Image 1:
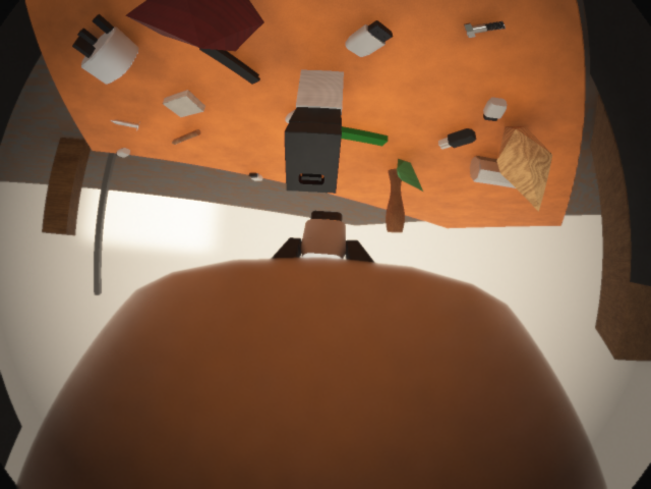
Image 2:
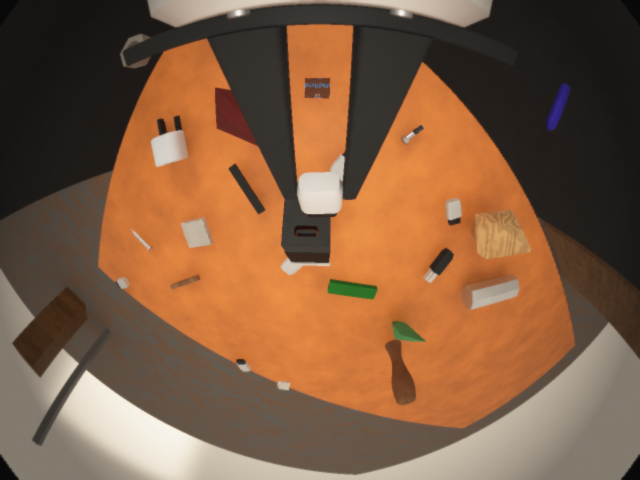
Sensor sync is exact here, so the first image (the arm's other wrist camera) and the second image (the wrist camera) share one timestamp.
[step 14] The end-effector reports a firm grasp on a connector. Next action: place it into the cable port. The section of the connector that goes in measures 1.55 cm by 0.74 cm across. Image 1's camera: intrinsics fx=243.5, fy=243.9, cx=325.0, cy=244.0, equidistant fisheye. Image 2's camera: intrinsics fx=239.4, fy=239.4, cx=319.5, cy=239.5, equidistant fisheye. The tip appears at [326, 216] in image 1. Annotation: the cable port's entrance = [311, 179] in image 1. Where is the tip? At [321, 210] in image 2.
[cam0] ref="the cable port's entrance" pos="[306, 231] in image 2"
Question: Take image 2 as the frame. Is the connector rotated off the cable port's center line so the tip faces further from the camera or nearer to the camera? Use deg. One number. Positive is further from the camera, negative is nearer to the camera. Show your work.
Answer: Tip at [321, 210]
20 mm back along its center line: [320, 192]
If it were straight, that would be at [321, 193]
The difference has a component of 0.5 px further from the camera
At about 2.02 px/mm, that's 0.5 / 2.02 = 0.2 mm
Its tail end leans asin(0.2 / 20) = 1° that way, so its tip points nearer to the camera
Answer: -1
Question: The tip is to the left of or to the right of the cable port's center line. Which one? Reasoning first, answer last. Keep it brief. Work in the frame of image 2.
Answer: Tip at [321, 210], cable port at [306, 231]
Gap along the axis ≈ 35.4 mm
Pushed straight in, it lands at [322, 231]
Its miss has a component of 15.9 px to the right
Scale that way ≈ 1.52 px/mm
Offset = 15.9 / 1.52 = 10.5 mm
Answer: Right
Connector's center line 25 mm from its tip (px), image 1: [322, 253]
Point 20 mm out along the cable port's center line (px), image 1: [308, 197]
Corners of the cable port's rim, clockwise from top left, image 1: [298, 173], [324, 174], [324, 185], [298, 183]
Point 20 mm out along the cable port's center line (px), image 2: [303, 220]
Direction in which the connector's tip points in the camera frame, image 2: [0.05, 0.28, 0.96]
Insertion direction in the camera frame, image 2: [0.01, 0.27, 0.96]
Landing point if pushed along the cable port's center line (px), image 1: [328, 180]
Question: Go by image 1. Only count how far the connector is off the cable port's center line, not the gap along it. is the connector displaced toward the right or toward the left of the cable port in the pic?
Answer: toward the right
